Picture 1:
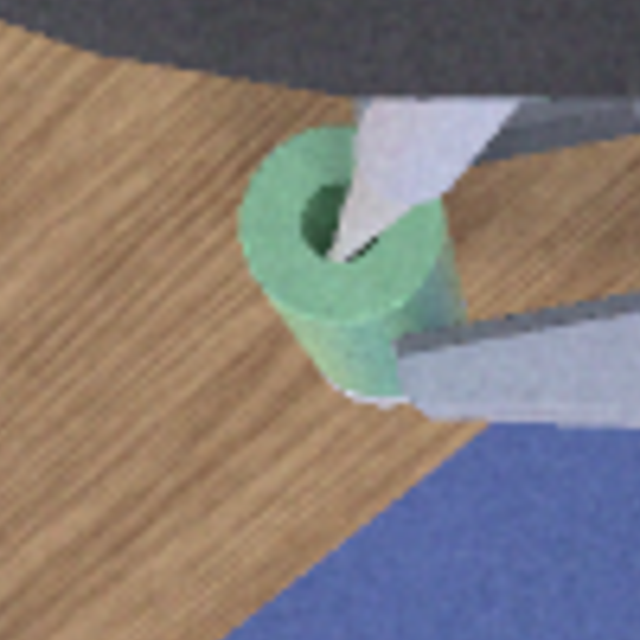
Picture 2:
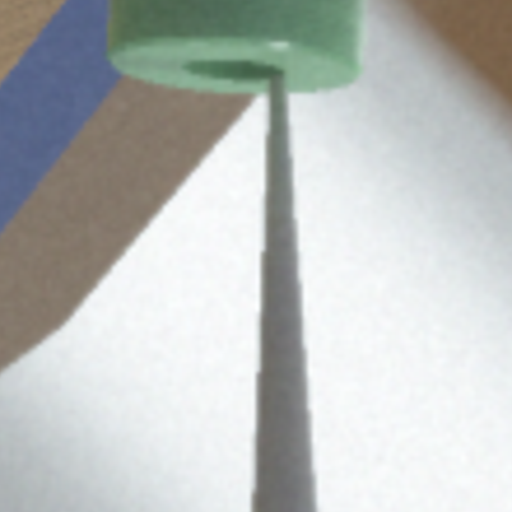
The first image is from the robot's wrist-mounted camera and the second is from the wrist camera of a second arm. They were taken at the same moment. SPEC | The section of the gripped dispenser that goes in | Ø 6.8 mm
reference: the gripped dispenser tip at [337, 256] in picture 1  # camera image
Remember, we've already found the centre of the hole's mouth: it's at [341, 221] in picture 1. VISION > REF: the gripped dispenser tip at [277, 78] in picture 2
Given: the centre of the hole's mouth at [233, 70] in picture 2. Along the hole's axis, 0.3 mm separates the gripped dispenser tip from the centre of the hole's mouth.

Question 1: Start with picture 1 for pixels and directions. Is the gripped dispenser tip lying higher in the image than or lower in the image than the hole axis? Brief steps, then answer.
Tip at [337, 256], hole at [341, 221]
Gap along the axis ≈ 0.3 mm
Pushed straight in, it lands at [338, 257]
Its miss has a component of 35.3 px toward the bottom of the picture
Scale that way ≈ 10.28 px/mm
Offset = 35.3 / 10.28 = 3.4 mm
So: Lower
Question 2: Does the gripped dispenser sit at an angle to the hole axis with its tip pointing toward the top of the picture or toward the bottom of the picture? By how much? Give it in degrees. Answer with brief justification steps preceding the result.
Tip at [337, 256]
50 mm back along its center line: [401, 162]
If it were straight, that would be at [278, 134]
The difference has a component of 25.5 px toward the bottom of the picture
At about 12.89 px/mm, that's 25.5 / 12.89 = 2.0 mm
Its rear end leans asin(2.0 / 50) = 2° that way, so its tip points toward the top of the picture
So: 2° up
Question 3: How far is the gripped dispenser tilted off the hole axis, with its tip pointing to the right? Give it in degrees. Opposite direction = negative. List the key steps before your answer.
Tip at [337, 256]
50 mm back along its center line: [401, 162]
If it were straight, that would be at [278, 134]
The difference has a component of 122.6 px to the right
At about 13.21 px/mm, that's 122.6 / 13.21 = 9.3 mm
Its rear end leans asin(9.3 / 50) = 11° that way, so its tip points to the left
So: -11
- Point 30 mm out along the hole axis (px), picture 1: [309, 150]
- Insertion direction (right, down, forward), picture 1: [0.02, 0.21, 0.98]
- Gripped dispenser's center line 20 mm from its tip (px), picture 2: [281, 338]
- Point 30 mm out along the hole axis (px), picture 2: [207, 478]
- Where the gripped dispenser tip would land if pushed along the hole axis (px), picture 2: [277, 74]
